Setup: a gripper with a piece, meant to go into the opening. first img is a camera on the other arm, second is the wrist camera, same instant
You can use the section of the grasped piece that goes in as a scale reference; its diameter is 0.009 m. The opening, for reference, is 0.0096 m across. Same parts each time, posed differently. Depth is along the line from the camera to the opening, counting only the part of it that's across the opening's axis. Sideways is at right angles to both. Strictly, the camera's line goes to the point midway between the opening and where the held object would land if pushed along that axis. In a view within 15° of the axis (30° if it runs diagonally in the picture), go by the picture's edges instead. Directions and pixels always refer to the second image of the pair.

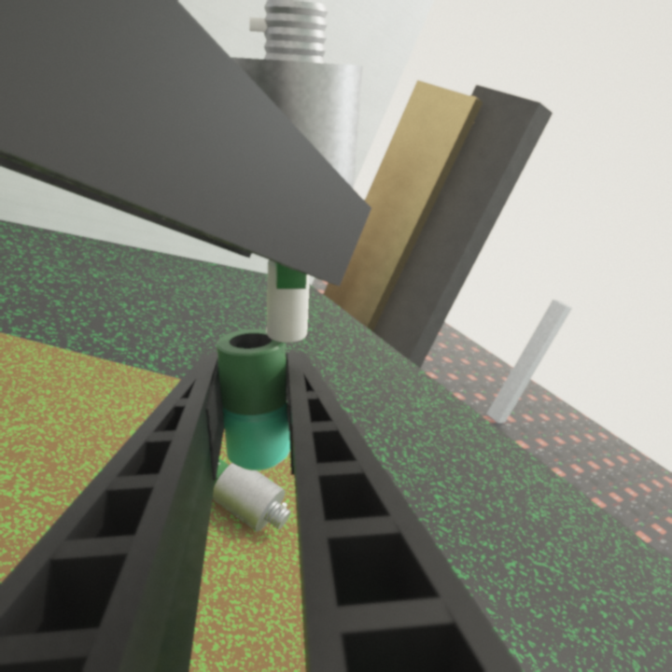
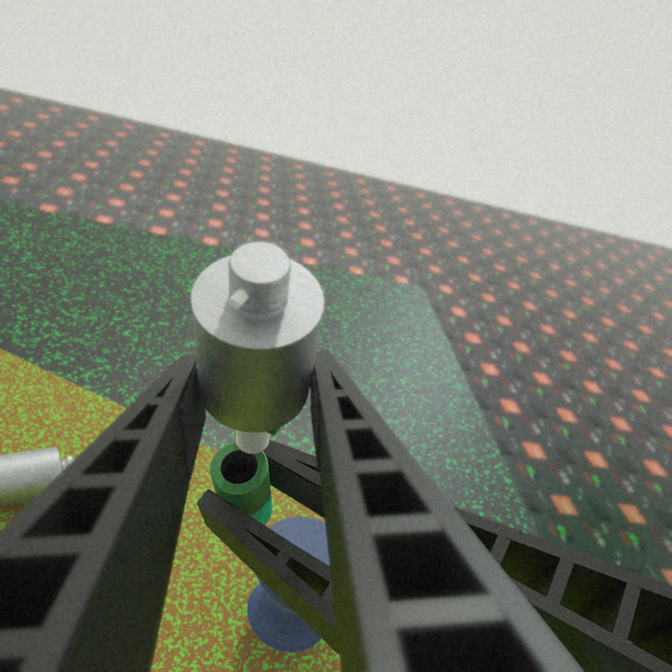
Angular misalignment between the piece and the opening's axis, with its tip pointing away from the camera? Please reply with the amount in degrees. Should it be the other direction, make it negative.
0
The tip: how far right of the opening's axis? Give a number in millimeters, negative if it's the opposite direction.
4.6
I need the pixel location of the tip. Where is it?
(252, 439)
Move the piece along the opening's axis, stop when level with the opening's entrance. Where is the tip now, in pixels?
(252, 440)

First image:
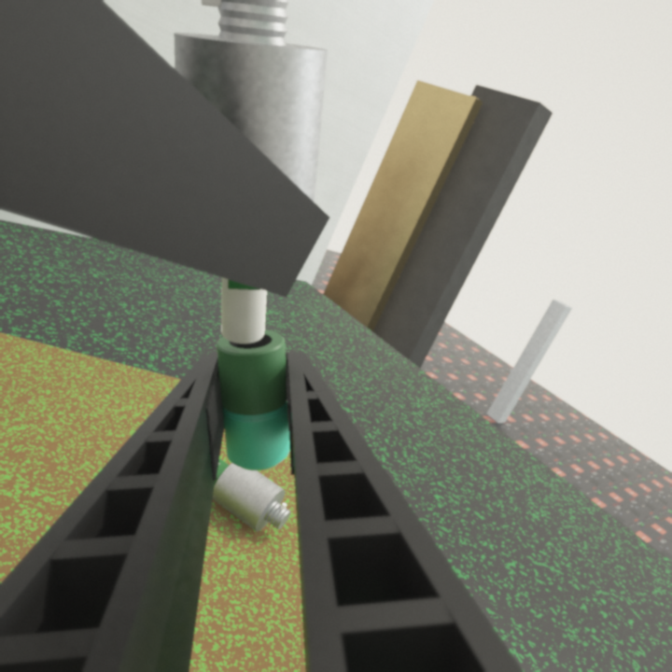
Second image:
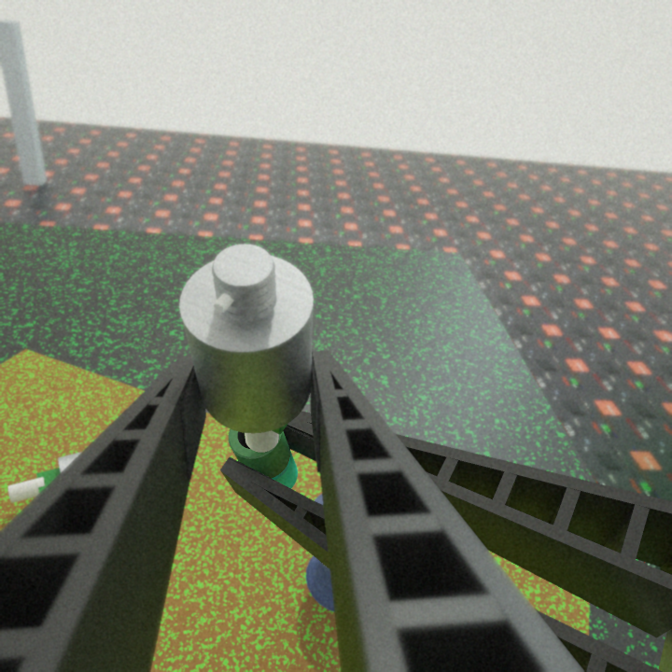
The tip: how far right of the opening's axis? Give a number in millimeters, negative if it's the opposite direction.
1.4
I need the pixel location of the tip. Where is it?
(262, 437)
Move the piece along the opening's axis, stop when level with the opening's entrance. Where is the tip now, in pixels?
(265, 443)
